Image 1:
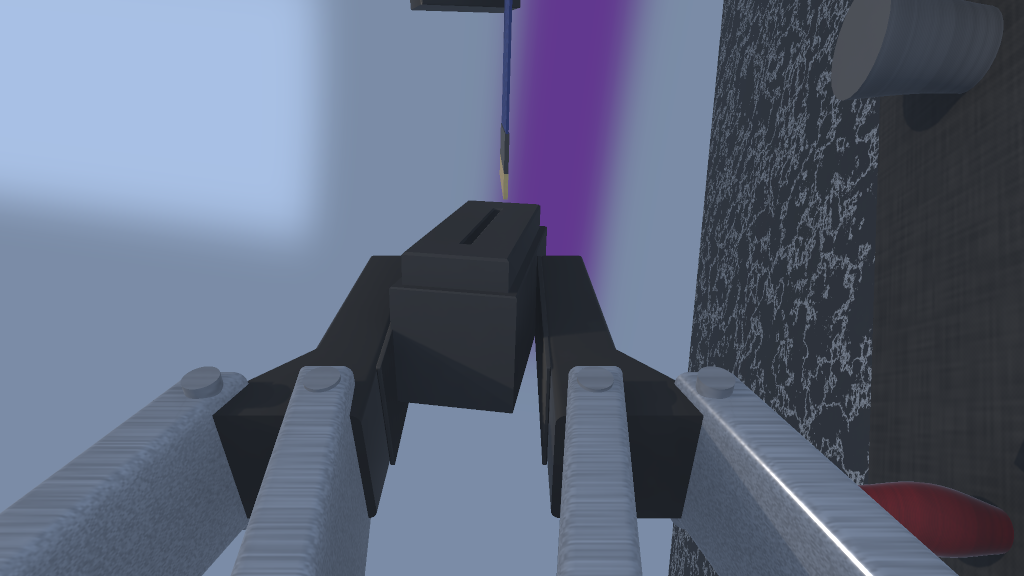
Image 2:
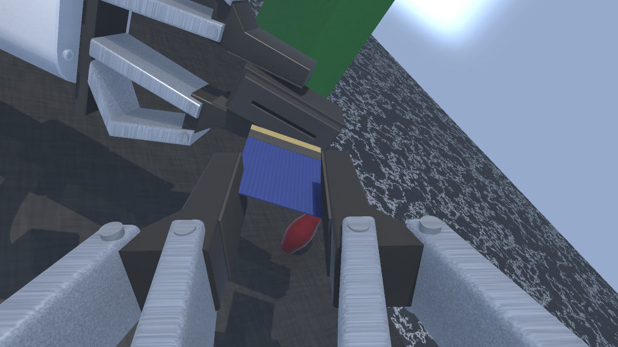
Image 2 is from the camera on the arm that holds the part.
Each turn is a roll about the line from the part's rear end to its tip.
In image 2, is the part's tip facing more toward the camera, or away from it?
away
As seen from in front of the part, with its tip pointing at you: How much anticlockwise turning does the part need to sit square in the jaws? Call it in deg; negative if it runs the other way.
-21.5
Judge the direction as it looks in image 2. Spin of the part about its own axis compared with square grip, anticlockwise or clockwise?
clockwise
